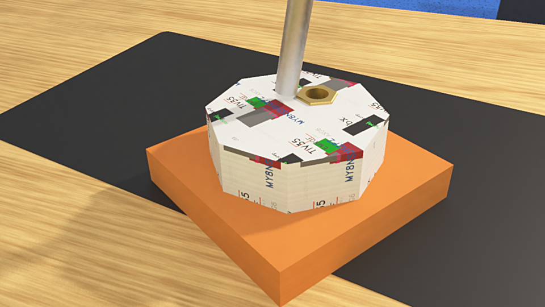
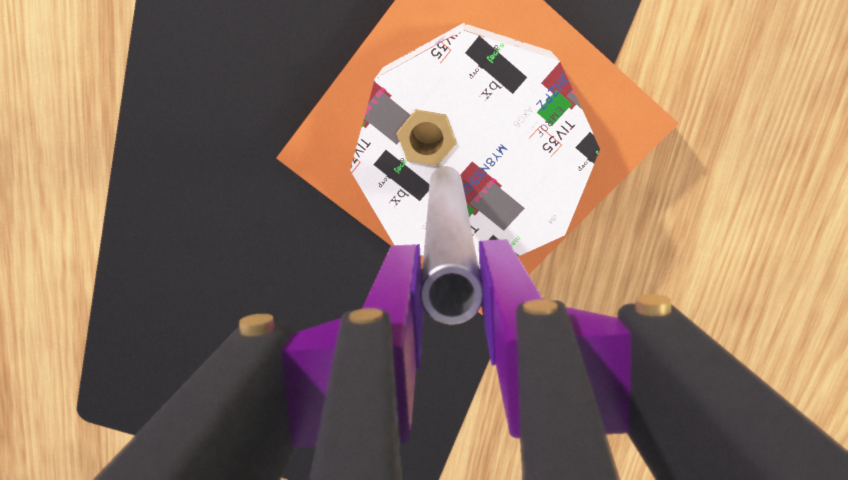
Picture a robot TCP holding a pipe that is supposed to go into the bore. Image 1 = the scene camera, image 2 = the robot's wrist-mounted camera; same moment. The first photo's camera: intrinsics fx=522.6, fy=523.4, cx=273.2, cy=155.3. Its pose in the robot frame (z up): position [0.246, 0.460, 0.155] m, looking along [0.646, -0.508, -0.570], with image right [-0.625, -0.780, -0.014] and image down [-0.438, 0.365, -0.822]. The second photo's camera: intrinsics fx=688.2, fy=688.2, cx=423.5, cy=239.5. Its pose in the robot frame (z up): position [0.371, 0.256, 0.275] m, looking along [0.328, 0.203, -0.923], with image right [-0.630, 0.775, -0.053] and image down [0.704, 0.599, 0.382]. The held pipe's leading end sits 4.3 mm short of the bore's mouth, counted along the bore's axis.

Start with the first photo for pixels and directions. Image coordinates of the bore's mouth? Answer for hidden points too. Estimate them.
(316, 93)
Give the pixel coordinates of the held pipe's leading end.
(286, 90)
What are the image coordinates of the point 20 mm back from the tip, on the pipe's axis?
(291, 56)
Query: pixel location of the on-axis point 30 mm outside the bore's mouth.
(318, 41)
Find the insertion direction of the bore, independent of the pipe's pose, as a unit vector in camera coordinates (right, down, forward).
[0.01, 0.82, 0.57]
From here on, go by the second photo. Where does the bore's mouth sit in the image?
(426, 138)
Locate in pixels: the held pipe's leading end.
(445, 182)
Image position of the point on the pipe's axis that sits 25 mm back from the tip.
(446, 193)
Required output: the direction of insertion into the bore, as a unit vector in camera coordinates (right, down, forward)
[0.05, -0.38, 0.92]
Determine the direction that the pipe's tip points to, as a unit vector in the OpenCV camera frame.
[0.02, -0.24, 0.97]
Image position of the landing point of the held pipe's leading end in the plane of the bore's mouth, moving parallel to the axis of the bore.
(446, 178)
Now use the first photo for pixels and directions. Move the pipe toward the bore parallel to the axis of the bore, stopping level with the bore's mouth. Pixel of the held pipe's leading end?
(286, 97)
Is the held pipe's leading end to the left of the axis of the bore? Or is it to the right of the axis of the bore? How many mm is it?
16.5 mm left
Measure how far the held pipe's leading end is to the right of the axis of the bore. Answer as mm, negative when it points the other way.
-16.5
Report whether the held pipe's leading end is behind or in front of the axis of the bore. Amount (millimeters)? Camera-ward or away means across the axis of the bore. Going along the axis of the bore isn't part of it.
5.0 mm in front
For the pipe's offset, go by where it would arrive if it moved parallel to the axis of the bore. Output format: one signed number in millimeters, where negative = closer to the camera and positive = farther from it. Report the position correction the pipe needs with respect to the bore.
5.0
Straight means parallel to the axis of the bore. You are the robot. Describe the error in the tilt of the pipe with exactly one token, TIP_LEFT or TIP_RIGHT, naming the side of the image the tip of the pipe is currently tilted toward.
TIP_LEFT
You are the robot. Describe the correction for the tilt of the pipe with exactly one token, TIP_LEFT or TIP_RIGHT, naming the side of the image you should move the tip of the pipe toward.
TIP_RIGHT
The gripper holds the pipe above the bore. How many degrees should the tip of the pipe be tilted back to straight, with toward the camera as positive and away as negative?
+3°
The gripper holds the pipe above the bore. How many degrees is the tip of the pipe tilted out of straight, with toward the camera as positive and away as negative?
-3°
